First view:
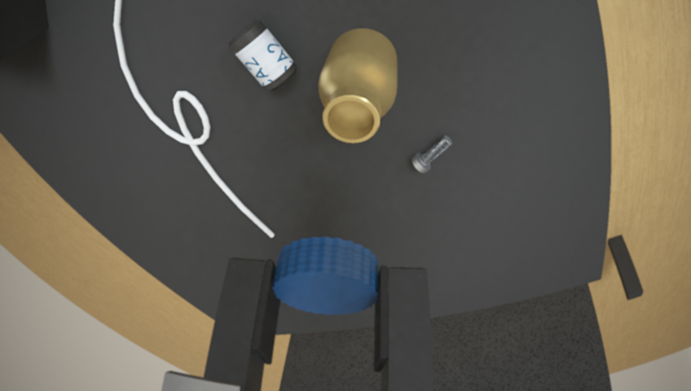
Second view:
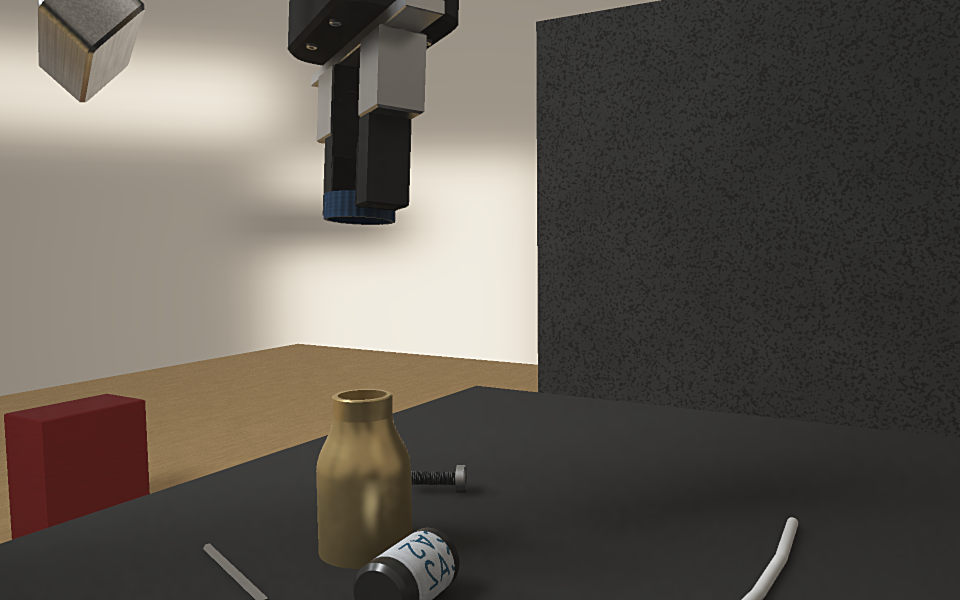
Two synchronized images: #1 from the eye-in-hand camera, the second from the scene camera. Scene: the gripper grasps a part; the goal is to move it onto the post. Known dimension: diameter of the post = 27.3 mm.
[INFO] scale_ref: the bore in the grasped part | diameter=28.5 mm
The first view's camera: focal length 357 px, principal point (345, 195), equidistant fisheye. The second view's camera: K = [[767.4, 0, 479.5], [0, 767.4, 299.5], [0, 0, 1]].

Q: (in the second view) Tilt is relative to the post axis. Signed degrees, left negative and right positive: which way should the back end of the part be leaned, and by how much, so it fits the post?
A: -3.1°
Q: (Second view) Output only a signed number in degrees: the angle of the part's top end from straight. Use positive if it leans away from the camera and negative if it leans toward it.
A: 5.6
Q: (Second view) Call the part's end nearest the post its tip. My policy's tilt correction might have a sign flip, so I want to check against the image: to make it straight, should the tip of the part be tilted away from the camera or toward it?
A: The tip should be tilted away from the camera.
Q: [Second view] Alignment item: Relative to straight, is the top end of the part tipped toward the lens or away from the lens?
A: The top end is tipped 5.6° away from the lens.
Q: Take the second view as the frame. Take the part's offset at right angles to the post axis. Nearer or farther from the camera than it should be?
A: farther
